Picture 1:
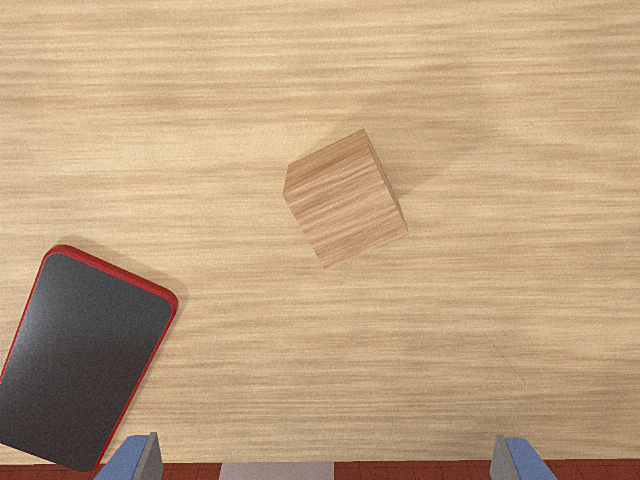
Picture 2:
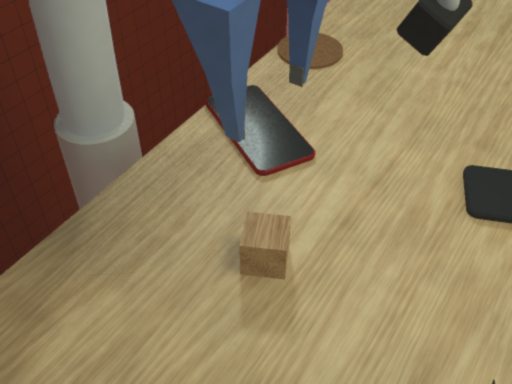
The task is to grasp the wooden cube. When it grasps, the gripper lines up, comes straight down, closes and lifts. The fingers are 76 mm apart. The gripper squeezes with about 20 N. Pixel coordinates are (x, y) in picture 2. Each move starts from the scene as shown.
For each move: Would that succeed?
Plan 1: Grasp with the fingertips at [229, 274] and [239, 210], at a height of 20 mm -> No.
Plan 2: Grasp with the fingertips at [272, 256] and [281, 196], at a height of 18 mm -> No.
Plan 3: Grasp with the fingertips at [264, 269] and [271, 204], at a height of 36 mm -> Yes.
